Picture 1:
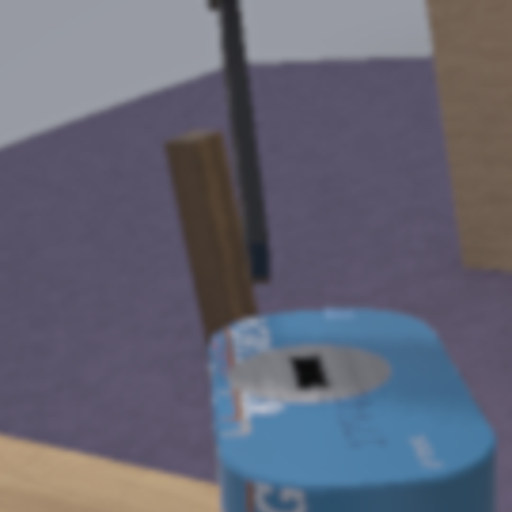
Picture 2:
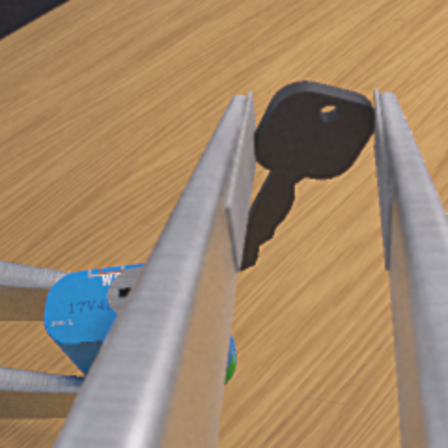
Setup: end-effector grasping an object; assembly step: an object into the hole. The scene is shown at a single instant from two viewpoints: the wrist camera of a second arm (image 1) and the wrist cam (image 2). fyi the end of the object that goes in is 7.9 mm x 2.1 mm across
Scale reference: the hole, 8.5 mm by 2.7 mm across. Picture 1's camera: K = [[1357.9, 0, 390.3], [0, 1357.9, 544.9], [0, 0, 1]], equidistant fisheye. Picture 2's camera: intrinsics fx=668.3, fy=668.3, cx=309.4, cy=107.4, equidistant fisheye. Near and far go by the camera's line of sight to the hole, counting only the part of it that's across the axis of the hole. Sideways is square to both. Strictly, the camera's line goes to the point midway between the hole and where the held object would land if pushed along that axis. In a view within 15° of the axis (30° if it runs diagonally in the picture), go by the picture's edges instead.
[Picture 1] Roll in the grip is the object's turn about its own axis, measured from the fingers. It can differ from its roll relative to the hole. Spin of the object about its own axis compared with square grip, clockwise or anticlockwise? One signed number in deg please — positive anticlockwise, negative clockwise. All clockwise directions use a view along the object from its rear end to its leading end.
11

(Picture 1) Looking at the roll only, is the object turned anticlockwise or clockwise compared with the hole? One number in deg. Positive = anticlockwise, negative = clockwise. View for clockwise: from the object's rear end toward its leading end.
2

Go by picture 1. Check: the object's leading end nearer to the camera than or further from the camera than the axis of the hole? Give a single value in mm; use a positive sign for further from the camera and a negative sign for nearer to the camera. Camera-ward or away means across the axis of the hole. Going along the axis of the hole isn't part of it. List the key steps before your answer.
Picture 1: leading end at (260, 281), hole at (309, 372)
Picture 2: leading end at (237, 267), hole at (135, 291)
Let g be the gap along the axis, d the offset away from picture 1's camera, and s the offset to the right in picture 1
s ≈ -4.1 mm
In picture 1 it looks 9.5 mm out along the axis: 0.94 g + 0.34 d + 0.01 s = 9.5
In picture 2 it looks 23.3 mm across the axis (right is positive): 0.85 d - 0.53 s = 23.3
Solving: g = 1.2 mm, d = 24.9 mm
Final answer: 24.9

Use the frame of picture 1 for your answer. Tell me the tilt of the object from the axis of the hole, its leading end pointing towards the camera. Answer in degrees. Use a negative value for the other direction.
30

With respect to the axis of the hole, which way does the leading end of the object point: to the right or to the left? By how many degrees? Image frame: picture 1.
right, 5 deg

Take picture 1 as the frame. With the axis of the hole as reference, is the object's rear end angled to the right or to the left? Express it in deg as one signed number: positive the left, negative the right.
5
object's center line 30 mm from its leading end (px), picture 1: (228, 15)
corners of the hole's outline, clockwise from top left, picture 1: (289, 357), (319, 355), (330, 388), (297, 391)
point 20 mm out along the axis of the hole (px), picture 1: (300, 139)
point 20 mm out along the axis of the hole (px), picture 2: (107, 243)
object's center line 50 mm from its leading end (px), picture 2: (328, 109)
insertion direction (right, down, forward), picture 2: [0.10, 0.72, 0.69]
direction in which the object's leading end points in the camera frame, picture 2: [-0.40, 0.73, 0.55]
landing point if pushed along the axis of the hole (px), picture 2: (238, 269)
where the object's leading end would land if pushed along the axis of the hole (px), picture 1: (261, 291)

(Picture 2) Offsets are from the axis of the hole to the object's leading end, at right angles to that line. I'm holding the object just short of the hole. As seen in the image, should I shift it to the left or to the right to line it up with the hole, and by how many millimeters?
To the left, 24.3 mm

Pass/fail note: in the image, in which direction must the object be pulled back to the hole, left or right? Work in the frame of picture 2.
Left

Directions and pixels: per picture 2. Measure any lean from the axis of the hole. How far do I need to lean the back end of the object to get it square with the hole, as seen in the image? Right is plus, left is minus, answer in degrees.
-29°
